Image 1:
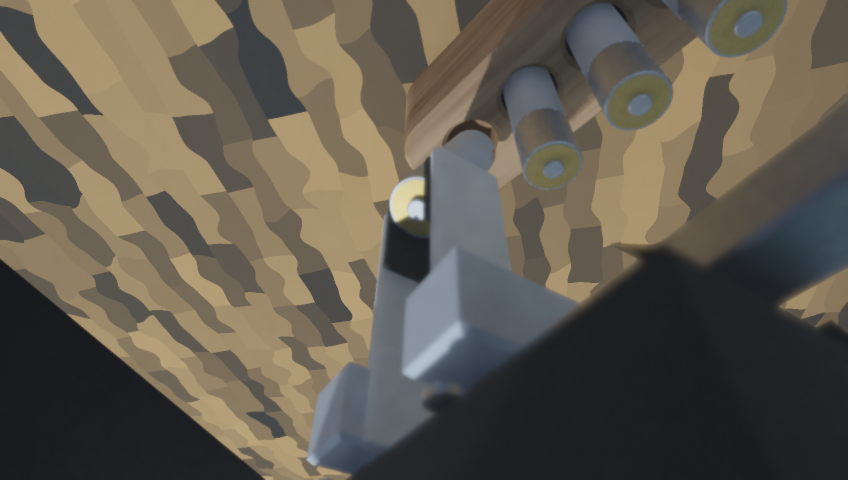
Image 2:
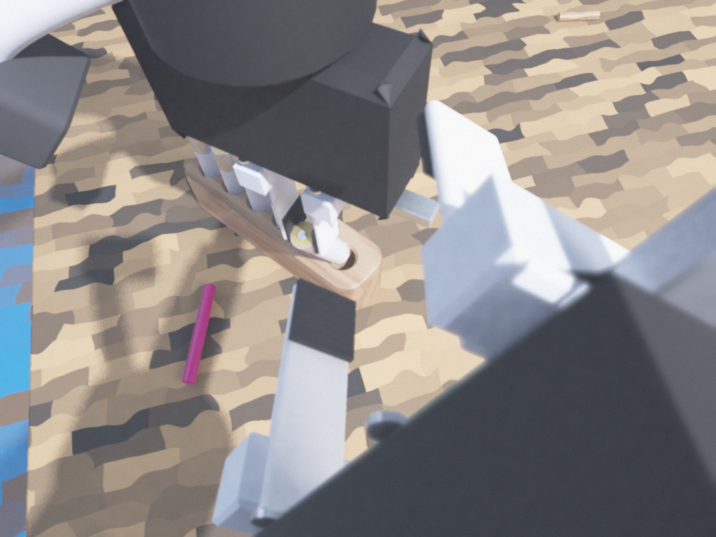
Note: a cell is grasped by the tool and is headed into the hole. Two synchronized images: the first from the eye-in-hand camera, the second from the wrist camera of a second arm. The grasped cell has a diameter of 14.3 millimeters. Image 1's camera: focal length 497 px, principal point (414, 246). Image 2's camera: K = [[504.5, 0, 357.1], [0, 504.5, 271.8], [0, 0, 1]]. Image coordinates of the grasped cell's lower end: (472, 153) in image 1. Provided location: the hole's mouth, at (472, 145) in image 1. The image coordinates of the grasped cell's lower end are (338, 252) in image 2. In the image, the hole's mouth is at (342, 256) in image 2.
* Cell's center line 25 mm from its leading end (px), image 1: (450, 176)
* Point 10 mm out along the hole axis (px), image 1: (475, 164)
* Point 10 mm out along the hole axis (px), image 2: (341, 248)
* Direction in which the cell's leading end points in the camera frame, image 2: [0.32, 0.13, 0.94]
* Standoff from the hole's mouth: 6.9 mm
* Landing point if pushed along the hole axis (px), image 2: (339, 258)
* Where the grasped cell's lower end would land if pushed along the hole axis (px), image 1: (470, 140)

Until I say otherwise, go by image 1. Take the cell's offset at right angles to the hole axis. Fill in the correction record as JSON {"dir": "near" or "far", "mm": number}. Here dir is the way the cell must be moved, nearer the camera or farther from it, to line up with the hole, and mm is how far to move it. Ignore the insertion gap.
{"dir": "far", "mm": 1.9}

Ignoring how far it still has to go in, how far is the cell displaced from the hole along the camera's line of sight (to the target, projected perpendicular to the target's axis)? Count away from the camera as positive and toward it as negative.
-1.9 mm

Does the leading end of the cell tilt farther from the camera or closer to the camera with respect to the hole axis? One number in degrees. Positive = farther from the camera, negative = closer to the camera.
23

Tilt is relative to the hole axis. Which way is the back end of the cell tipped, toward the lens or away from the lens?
Toward the lens

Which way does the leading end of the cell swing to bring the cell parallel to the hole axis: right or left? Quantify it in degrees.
15 deg left

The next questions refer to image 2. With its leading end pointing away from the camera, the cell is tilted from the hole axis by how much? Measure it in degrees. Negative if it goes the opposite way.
19
